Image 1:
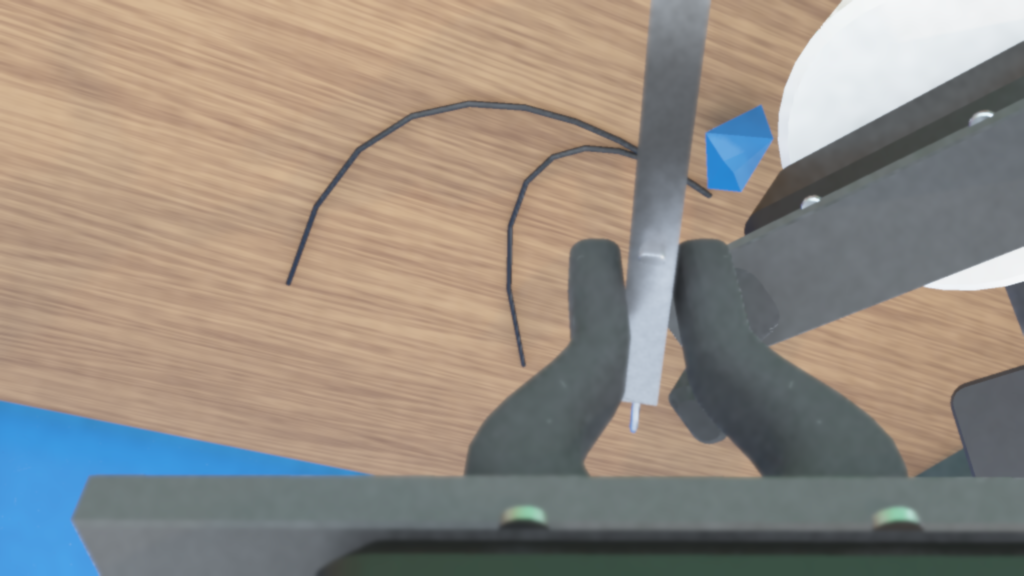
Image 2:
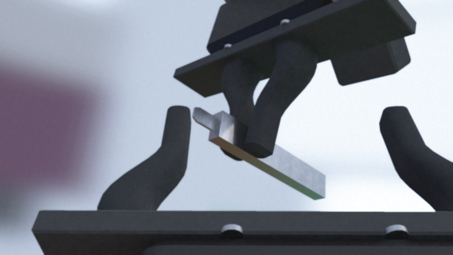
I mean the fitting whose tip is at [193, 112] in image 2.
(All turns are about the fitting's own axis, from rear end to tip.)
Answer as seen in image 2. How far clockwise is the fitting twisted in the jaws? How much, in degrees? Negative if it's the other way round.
-10
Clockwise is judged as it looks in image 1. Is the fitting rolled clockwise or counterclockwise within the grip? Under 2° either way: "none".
clockwise
